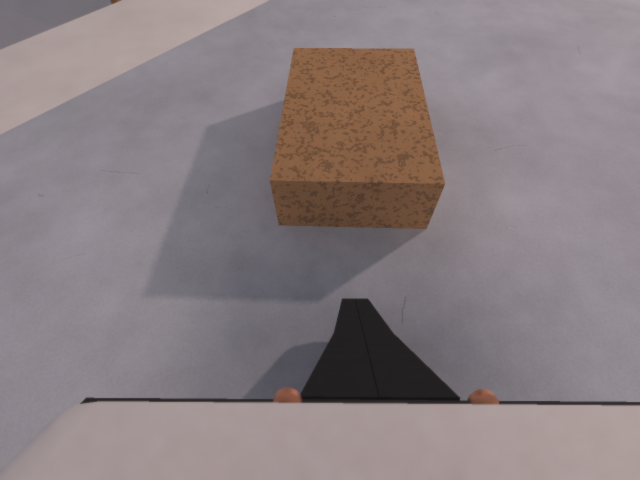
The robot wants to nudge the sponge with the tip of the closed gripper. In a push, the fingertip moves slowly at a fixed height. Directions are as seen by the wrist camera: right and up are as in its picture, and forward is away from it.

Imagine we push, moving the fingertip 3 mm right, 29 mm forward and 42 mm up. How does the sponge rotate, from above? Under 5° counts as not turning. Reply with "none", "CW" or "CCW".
none

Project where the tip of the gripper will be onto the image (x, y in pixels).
(353, 199)

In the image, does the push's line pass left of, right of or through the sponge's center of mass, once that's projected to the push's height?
Through it

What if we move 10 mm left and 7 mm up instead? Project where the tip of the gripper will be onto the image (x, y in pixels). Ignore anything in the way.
(326, 286)

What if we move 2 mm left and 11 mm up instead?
(350, 276)
